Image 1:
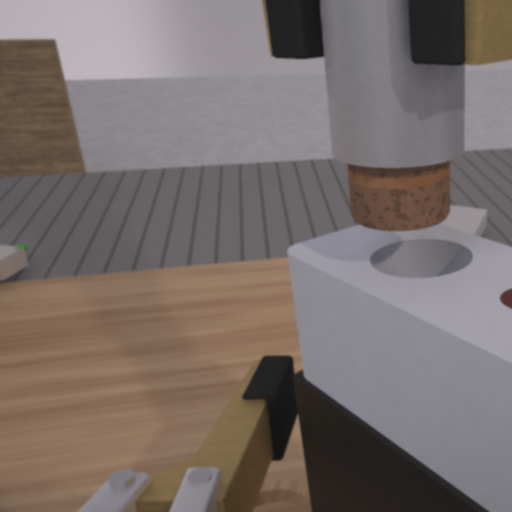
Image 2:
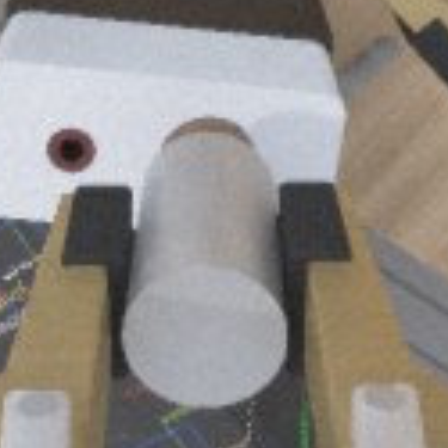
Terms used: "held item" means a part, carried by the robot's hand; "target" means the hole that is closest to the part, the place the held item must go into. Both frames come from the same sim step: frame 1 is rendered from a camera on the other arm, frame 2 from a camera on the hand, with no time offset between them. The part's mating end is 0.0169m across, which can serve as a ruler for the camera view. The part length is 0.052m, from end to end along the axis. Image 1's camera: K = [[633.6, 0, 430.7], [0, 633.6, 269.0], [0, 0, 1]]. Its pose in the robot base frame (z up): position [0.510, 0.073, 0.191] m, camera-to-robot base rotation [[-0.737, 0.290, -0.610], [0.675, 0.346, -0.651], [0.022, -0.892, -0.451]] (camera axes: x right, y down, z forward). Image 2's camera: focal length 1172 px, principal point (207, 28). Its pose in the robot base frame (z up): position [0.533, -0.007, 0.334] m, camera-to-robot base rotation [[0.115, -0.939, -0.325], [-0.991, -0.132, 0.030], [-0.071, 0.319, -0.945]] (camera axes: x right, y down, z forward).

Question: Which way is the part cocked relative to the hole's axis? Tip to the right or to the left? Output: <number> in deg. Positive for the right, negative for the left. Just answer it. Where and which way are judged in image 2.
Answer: 1

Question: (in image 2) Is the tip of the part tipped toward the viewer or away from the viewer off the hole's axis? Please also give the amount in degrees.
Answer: 0°

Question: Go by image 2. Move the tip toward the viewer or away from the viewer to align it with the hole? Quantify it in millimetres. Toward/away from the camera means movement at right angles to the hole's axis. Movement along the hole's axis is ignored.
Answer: 5 mm away

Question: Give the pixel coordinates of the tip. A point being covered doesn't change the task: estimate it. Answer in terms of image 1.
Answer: (400, 214)

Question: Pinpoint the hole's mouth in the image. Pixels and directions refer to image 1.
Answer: (421, 257)

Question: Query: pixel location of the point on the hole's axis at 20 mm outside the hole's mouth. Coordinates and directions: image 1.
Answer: (416, 148)

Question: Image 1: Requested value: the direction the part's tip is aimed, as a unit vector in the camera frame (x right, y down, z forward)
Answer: [0.02, 0.91, 0.41]

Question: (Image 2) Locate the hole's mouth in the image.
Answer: (209, 164)

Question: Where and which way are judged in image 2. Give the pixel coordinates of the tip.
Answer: (208, 162)

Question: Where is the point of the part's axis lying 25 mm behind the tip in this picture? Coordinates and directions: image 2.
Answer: (207, 234)

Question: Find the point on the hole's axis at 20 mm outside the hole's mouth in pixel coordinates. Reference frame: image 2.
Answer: (210, 217)

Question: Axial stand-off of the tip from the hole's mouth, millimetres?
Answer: 9 mm

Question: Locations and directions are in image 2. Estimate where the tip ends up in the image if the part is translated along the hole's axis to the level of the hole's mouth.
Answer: (208, 139)

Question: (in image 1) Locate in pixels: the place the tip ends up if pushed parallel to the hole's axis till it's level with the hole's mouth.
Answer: (403, 265)

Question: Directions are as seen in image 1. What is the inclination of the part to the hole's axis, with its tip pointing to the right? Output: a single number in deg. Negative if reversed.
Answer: -1
